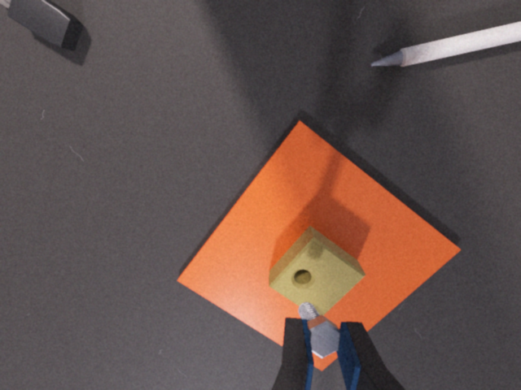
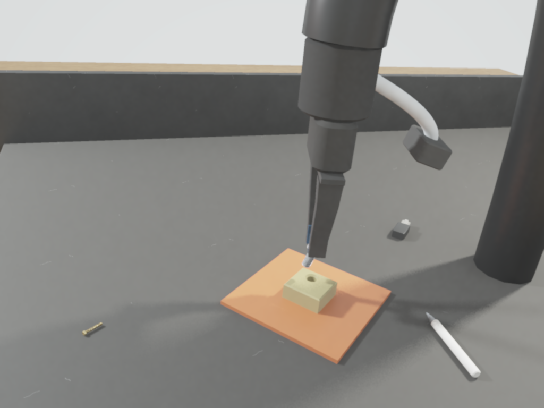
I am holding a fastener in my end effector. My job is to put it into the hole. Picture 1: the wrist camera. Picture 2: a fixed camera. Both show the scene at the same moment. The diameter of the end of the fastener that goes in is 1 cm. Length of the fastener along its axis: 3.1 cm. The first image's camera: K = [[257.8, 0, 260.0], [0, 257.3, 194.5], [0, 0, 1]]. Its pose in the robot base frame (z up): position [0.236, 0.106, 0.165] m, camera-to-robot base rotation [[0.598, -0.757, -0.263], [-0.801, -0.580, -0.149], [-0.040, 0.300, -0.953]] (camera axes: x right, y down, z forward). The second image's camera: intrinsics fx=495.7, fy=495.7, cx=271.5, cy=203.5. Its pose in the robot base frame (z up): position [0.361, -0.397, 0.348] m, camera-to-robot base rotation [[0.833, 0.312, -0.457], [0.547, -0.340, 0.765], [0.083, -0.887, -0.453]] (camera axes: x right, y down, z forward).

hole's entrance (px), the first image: (303,278)
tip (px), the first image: (306,309)
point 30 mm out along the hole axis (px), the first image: (309,313)
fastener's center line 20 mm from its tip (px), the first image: (317,328)
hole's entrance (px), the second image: (311,277)
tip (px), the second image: (305,264)
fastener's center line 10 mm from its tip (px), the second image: (309,258)
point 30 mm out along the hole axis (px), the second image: (315,255)
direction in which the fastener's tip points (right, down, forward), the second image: [-0.36, 0.76, 0.54]
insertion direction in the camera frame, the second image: [-0.08, 0.89, 0.45]
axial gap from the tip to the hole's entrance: 17.3 mm
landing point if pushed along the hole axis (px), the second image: (304,277)
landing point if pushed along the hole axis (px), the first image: (302,290)
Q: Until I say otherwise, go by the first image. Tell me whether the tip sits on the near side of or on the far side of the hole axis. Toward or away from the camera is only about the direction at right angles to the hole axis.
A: far side
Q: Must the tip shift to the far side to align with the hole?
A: no
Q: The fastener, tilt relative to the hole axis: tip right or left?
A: left
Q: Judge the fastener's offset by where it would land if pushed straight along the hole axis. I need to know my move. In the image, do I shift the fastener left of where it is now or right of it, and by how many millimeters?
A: Right of it, 1.7 mm
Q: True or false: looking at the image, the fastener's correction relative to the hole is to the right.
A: True
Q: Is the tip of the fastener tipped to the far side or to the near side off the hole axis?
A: far side
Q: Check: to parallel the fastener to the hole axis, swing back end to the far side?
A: yes
